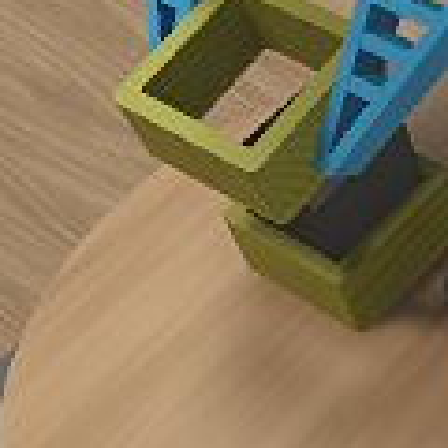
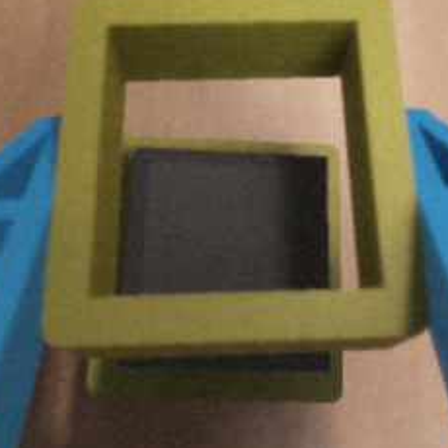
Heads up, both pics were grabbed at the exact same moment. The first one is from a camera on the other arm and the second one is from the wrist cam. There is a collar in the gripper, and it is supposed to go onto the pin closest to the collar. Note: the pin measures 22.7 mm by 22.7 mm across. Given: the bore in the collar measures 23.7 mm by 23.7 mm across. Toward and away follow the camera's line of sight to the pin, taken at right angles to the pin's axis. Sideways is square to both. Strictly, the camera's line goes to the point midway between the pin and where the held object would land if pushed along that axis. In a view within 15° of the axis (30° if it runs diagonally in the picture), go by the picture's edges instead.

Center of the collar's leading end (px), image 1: (274, 122)
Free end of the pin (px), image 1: (311, 132)
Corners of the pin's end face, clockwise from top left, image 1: (236, 147), (311, 80), (386, 118), (311, 188)
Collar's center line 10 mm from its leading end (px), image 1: (253, 85)
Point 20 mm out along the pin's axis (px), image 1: (275, 46)
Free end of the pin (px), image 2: (229, 253)
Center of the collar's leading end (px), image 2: (235, 188)
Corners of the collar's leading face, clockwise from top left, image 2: (96, 53), (368, 47), (401, 349), (73, 359)
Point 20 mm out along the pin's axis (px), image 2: (243, 238)
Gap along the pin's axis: 7.8 mm
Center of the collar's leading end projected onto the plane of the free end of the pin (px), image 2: (230, 197)
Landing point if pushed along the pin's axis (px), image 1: (288, 154)

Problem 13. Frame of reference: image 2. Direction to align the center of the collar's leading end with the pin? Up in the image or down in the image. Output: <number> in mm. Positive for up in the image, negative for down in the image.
-5.8

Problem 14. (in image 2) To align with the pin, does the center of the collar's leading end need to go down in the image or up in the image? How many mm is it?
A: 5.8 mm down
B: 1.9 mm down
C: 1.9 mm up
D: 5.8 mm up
A

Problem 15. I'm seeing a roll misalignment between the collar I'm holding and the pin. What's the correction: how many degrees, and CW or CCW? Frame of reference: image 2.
3° CW

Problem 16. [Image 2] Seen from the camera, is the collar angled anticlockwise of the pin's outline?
Yes

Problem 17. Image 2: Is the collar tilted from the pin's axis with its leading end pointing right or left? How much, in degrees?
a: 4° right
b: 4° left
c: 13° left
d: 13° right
a

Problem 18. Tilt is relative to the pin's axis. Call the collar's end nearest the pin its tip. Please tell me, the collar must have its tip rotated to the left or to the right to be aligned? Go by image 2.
To the left.

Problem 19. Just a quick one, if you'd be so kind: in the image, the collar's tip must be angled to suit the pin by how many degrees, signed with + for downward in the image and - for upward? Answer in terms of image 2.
-6°

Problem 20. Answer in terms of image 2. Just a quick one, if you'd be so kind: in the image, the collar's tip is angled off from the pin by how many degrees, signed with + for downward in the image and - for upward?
+6°

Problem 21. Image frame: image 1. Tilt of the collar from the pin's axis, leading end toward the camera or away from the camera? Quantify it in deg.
7° away

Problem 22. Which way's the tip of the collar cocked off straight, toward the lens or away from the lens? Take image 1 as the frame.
Away
